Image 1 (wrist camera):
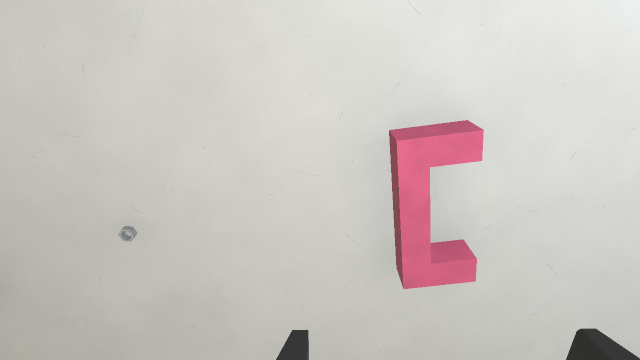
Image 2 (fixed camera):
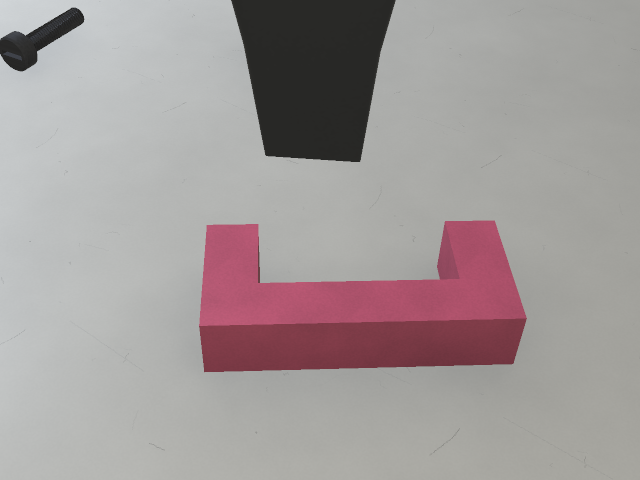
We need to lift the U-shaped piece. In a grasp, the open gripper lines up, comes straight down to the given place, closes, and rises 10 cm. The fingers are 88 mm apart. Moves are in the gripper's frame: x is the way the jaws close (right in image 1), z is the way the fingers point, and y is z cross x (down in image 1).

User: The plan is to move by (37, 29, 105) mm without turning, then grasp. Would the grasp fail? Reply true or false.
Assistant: true

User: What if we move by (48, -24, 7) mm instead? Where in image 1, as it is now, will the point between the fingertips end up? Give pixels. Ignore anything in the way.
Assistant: (590, 274)

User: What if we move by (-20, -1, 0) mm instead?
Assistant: (381, 345)

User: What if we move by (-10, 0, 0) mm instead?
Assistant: (409, 347)

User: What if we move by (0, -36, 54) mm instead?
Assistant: (411, 184)

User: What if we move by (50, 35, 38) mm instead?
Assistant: (511, 334)

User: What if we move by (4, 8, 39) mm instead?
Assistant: (417, 287)

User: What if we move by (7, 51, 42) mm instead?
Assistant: (414, 352)
